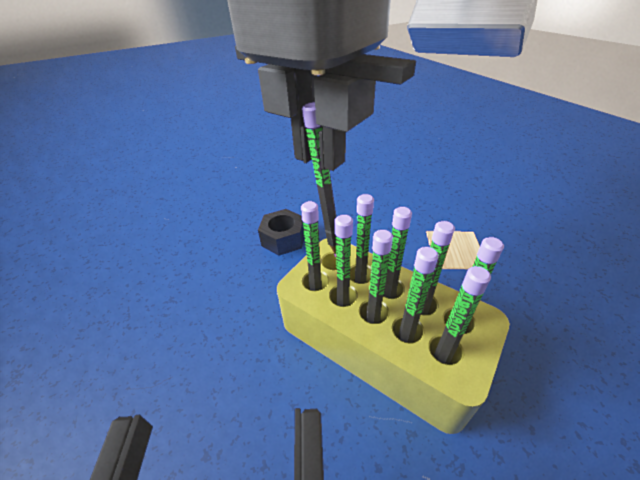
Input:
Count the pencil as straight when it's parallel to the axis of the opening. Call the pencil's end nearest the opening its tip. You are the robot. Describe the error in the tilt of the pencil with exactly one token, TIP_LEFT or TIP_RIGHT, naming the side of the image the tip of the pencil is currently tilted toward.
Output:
TIP_RIGHT
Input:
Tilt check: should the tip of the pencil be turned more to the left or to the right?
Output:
left
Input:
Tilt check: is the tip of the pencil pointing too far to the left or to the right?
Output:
right
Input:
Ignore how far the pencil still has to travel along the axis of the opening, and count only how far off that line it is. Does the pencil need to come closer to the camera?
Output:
No.
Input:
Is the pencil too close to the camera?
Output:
Yes.
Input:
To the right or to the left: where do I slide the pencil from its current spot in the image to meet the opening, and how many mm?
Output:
To the left, 1.7 mm
